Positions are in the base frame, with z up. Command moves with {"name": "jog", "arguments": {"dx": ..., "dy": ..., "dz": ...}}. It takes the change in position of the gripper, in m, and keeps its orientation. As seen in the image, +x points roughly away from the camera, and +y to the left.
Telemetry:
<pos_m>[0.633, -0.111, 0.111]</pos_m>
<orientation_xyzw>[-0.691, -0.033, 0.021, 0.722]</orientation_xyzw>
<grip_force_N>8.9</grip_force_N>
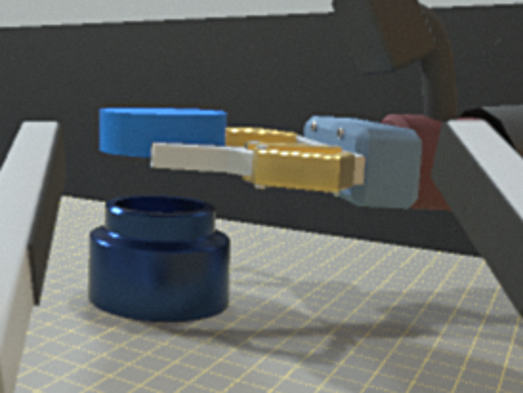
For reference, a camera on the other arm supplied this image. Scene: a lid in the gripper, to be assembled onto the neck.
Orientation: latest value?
[-0.691, -0.033, 0.021, 0.722]

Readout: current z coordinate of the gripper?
0.111
